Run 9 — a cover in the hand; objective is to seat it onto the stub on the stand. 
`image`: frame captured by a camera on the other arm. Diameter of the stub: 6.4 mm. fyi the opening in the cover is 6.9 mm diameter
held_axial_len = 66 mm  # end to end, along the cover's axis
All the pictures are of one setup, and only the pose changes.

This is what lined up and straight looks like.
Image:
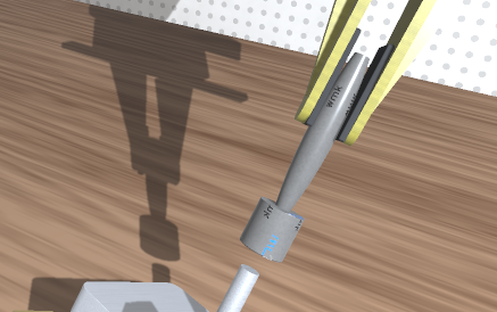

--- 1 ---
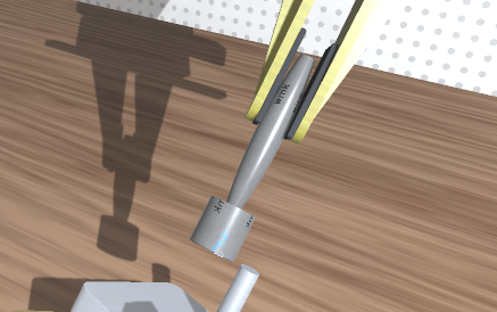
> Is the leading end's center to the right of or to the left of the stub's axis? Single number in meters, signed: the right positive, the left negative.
-0.013

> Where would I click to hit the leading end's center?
(211, 250)

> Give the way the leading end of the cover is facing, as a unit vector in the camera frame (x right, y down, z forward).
[-0.46, 0.88, -0.09]

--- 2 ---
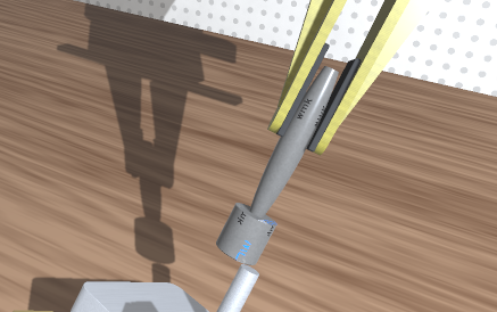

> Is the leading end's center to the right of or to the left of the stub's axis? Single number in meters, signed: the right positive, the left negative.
-0.006

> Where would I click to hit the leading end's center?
(235, 253)

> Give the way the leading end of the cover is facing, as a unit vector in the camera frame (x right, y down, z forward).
[-0.43, 0.89, 0.16]

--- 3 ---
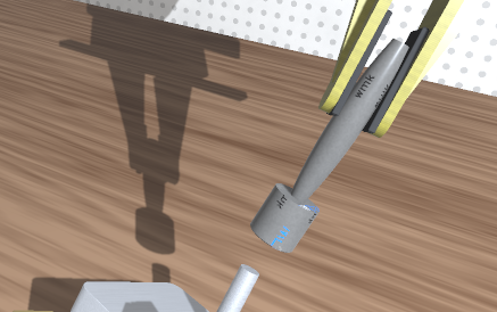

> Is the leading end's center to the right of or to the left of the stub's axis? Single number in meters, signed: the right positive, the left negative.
0.001

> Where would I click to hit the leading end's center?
(270, 237)

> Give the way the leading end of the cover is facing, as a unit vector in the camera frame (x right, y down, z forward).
[-0.48, 0.84, 0.26]

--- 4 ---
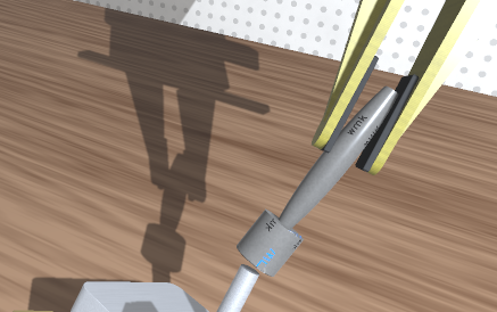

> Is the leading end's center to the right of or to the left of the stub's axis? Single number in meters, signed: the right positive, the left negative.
0.000

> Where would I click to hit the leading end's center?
(254, 261)

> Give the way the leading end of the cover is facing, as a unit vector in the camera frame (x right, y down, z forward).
[-0.60, 0.79, 0.11]

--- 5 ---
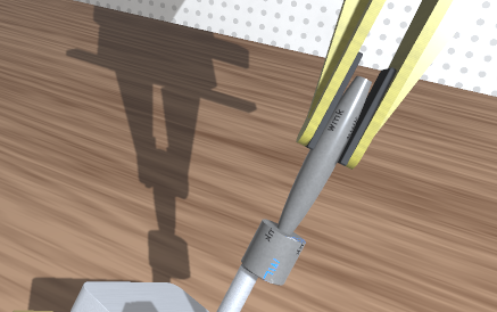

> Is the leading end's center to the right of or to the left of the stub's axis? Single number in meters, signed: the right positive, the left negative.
0.004

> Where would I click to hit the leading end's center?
(262, 272)

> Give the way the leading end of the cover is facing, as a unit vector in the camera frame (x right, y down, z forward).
[-0.44, 0.89, 0.12]

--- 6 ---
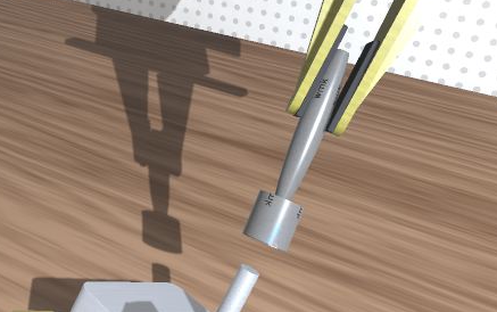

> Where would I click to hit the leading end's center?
(263, 242)

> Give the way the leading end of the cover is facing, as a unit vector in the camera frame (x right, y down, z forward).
[-0.39, 0.92, -0.08]

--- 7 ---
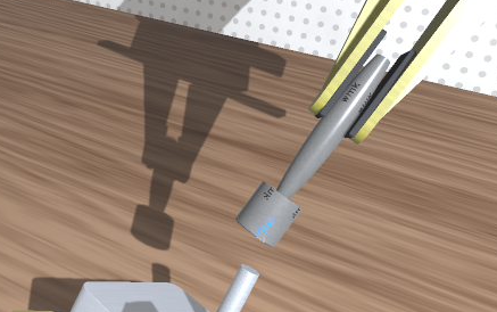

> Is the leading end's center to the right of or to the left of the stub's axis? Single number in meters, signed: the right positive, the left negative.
-0.004

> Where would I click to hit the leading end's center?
(254, 233)

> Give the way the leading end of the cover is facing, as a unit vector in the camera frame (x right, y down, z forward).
[-0.58, 0.81, 0.06]
